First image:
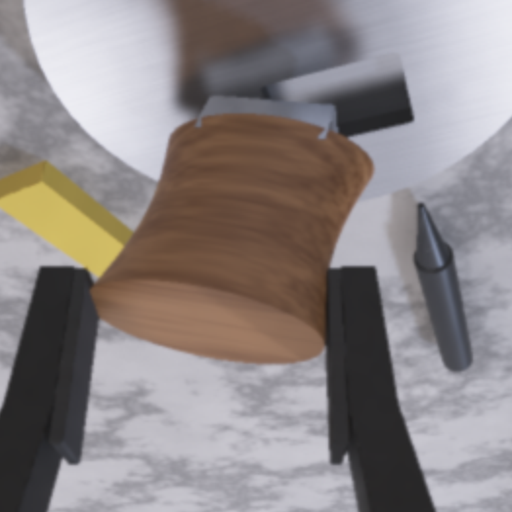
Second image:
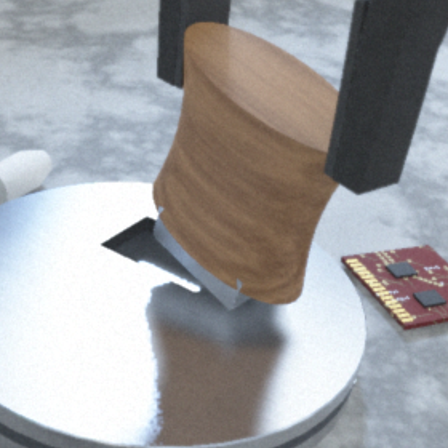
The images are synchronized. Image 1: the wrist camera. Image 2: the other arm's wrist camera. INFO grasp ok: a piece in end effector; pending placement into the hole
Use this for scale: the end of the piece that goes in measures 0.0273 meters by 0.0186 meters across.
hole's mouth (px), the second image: [170, 251]
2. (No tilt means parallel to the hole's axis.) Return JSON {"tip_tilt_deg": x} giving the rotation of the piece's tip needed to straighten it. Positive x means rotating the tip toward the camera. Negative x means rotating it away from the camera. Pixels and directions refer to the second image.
{"tip_tilt_deg": 16}
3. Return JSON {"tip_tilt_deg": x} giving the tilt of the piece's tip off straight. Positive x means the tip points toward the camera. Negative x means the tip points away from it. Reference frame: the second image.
{"tip_tilt_deg": -16}
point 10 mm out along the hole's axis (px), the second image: [174, 215]
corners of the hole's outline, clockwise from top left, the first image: [259, 87], [399, 50], [415, 122], [289, 151]
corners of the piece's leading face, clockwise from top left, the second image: [155, 237], [207, 209], [281, 277], [229, 310]
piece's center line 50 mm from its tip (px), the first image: [203, 316]
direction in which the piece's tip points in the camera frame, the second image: [-0.08, 0.62, 0.78]
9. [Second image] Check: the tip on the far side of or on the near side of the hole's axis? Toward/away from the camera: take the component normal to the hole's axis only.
near side
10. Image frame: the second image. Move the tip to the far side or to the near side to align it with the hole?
far side
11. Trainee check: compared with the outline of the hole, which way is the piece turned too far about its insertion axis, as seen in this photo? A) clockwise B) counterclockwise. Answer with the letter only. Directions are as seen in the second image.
A
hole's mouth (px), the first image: [339, 105]
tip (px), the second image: [218, 257]
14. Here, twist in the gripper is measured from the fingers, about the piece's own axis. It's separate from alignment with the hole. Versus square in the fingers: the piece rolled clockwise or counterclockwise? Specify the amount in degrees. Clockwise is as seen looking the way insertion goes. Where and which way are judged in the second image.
counterclockwise, 7°
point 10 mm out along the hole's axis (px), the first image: [341, 140]
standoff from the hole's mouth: 4.7 mm
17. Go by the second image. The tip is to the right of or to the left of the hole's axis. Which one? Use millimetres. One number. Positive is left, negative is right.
-11.7
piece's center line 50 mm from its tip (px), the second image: [272, 90]
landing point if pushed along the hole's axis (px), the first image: [277, 117]
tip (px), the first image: [277, 133]
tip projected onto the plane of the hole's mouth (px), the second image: [215, 273]
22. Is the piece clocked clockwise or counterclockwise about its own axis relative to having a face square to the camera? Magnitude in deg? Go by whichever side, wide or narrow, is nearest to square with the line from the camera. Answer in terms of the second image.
clockwise, 32°
